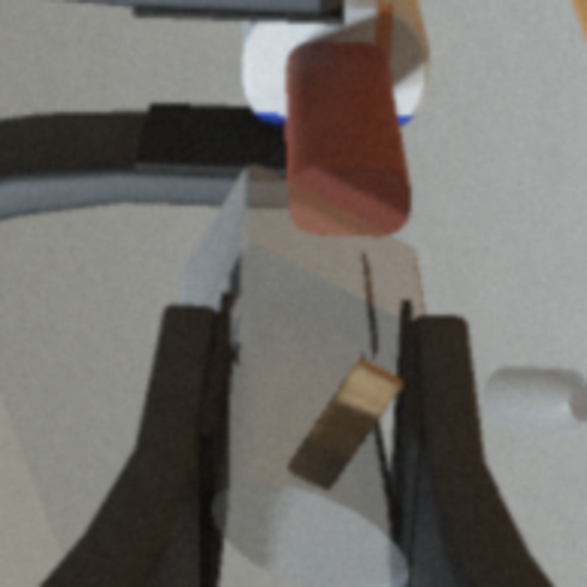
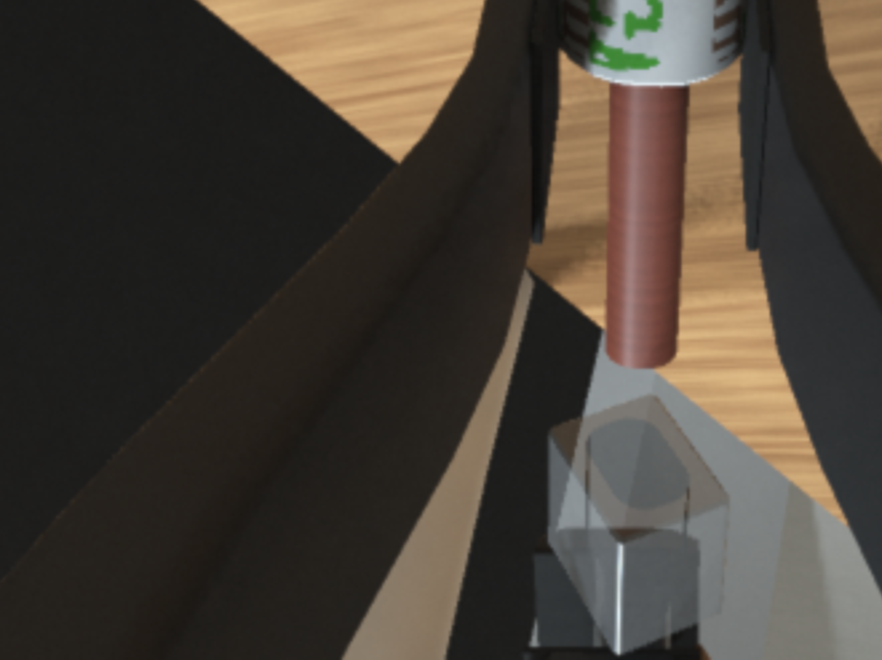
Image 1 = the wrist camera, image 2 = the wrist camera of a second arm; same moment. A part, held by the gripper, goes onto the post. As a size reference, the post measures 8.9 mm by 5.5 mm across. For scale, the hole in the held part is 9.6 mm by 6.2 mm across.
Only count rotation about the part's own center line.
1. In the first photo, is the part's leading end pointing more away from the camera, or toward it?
away

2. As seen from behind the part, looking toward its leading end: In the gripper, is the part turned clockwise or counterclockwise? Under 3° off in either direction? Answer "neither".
clockwise
